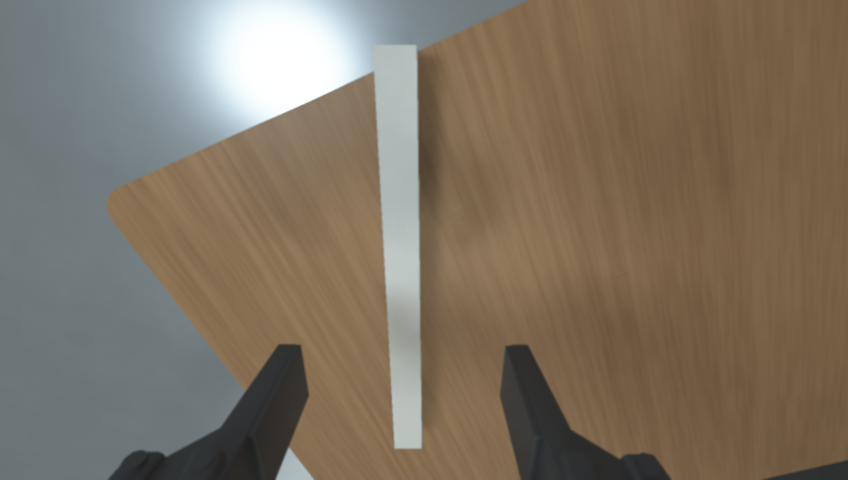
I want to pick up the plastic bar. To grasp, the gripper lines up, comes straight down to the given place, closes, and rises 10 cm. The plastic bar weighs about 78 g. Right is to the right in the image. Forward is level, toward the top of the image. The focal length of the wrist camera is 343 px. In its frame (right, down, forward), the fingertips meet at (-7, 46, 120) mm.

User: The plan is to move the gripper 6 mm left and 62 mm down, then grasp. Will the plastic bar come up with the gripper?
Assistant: Yes

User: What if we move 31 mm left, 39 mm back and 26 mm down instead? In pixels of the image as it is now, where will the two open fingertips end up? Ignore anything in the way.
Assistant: (269, 394) and (417, 394)

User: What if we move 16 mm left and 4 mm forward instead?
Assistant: (257, 360) and (456, 360)

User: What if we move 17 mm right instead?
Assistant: (352, 370) and (549, 371)

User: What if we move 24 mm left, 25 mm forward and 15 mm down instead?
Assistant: (244, 287) and (433, 288)
